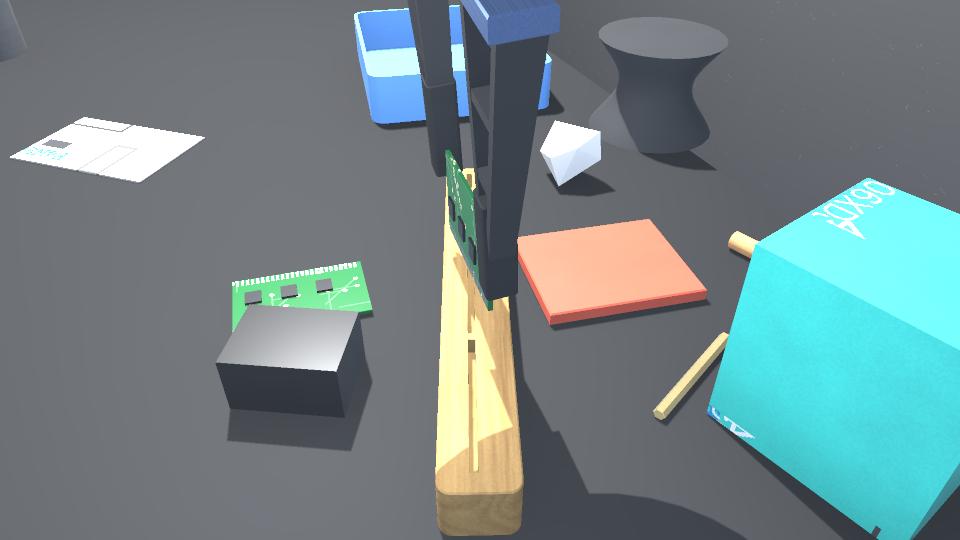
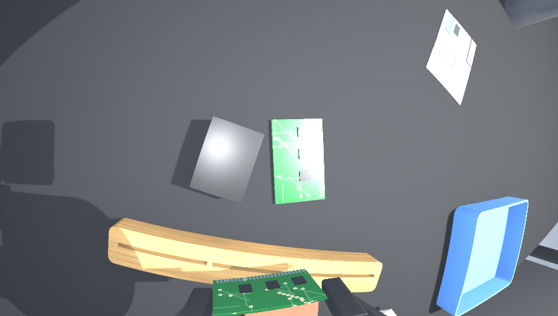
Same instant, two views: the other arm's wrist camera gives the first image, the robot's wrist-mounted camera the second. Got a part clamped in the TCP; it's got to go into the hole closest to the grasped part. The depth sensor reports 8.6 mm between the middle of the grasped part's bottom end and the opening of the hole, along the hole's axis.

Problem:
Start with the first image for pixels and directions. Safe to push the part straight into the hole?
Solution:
Not yet. Turn the part 15° clockwise, as seen from its tail end. Then push it straight in.
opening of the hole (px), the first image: [470, 284]
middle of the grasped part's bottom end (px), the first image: [469, 265]
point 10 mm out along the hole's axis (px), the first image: [470, 262]
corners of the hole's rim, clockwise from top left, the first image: [466, 243], [473, 243], [475, 333], [467, 333]
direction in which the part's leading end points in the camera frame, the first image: [0.02, 0.80, 0.61]
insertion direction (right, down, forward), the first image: [0.00, 0.80, 0.60]
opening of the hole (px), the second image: [257, 270]
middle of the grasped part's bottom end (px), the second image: [260, 276]
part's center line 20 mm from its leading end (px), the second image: [266, 294]
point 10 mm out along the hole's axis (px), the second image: [260, 278]
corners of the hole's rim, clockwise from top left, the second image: [212, 262], [300, 272], [299, 275], [212, 266]
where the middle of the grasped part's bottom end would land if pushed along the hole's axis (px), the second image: [257, 269]
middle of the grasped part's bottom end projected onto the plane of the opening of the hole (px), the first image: [469, 284]
